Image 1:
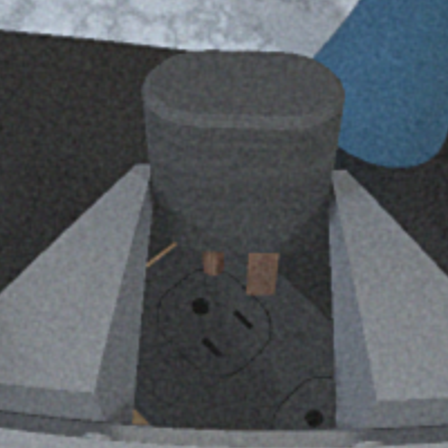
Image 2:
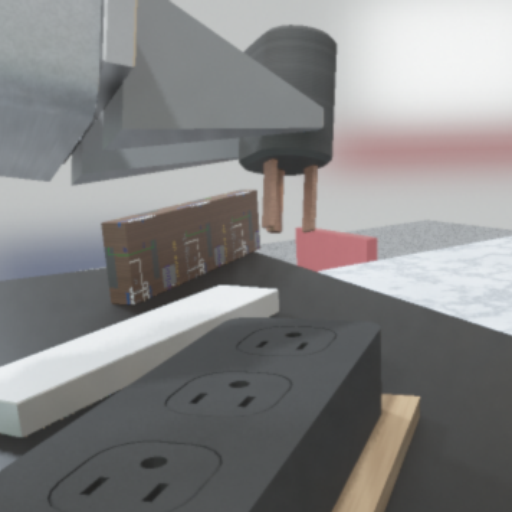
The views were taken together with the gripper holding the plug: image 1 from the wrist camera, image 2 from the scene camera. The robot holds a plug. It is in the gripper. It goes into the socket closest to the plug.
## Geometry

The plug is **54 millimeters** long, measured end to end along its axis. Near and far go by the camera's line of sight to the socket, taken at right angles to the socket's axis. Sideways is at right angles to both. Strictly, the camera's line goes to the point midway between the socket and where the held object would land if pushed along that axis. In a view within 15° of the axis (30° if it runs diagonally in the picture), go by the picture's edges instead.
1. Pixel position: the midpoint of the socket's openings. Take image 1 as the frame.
(214, 320)
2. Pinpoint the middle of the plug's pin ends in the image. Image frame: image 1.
(238, 269)
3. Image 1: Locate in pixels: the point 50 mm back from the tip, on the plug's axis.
(243, 97)
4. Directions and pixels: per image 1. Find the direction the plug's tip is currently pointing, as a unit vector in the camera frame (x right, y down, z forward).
[-0.03, 0.71, 0.70]
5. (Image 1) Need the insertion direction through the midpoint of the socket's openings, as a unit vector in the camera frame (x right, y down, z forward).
[-0.22, 0.56, 0.80]
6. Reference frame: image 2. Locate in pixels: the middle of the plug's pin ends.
(281, 231)
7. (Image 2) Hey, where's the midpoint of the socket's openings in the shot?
(287, 340)
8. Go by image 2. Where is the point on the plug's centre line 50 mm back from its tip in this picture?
(288, 58)
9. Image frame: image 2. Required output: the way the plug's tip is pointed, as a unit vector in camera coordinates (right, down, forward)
[-0.04, 1.00, 0.05]
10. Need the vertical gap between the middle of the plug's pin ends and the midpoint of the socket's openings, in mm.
33.5 mm
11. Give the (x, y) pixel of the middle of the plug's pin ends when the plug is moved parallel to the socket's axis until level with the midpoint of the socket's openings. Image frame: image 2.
(287, 340)
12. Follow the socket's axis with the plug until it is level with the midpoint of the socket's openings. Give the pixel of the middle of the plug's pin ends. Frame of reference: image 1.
(214, 320)
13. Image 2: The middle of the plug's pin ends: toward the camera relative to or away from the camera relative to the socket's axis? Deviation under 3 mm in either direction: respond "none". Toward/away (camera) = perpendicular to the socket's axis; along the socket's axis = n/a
none
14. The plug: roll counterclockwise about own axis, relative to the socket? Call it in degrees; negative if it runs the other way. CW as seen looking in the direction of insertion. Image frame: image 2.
42
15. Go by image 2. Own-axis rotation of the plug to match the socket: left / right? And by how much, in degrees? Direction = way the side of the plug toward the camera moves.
Left, 42 degrees
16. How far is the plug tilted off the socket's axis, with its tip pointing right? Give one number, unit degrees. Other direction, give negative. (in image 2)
-5
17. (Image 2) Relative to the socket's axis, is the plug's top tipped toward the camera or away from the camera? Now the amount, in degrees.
Away, 14 degrees
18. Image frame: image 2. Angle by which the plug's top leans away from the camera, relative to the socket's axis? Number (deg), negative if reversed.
14
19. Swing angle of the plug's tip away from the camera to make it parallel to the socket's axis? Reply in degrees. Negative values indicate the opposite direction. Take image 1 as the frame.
6
